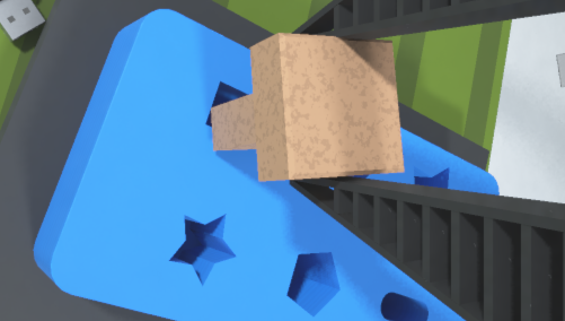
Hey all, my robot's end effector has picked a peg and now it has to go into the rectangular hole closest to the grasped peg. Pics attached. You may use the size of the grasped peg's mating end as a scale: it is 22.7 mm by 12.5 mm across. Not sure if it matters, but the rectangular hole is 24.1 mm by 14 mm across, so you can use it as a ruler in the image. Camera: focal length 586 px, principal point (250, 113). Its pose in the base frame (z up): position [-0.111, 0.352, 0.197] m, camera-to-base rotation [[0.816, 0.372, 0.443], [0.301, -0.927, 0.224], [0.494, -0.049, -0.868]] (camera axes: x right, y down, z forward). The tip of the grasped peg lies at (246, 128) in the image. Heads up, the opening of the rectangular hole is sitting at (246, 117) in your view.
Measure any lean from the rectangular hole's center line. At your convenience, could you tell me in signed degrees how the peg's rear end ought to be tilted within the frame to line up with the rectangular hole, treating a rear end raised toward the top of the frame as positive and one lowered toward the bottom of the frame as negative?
-5°

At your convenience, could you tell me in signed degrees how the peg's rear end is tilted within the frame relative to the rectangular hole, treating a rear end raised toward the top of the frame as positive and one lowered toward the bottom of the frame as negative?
+5°

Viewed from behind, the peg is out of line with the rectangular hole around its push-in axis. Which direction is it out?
Counterclockwise

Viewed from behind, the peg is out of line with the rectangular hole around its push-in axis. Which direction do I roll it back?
Clockwise

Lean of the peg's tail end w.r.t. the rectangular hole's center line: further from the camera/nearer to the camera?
Nearer

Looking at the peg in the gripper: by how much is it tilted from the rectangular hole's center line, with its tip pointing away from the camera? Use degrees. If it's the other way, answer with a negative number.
2

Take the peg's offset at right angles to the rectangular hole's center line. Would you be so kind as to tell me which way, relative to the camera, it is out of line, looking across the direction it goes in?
Toward the camera

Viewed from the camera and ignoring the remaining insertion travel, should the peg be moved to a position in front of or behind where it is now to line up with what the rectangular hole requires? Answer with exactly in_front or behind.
behind

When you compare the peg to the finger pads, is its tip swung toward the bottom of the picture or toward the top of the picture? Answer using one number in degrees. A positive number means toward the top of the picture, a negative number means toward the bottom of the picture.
-8

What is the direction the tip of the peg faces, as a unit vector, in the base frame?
[0.07, -0.06, -1.00]

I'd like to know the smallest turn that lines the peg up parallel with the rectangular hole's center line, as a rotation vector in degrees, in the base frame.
[3, 4, 0]

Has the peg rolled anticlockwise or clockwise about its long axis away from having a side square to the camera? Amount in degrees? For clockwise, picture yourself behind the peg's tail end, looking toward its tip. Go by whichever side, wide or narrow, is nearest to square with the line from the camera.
11 degrees clockwise

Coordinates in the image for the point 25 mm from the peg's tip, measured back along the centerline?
(289, 118)

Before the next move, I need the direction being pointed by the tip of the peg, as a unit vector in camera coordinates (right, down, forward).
[-0.45, 0.13, 0.88]

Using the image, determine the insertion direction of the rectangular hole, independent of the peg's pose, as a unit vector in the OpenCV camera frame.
[-0.49, 0.05, 0.87]

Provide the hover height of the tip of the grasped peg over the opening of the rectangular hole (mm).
2.3

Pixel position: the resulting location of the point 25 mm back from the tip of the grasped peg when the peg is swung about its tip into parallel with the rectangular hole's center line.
(292, 126)

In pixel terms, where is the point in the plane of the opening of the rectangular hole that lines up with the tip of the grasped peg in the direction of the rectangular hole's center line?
(243, 128)
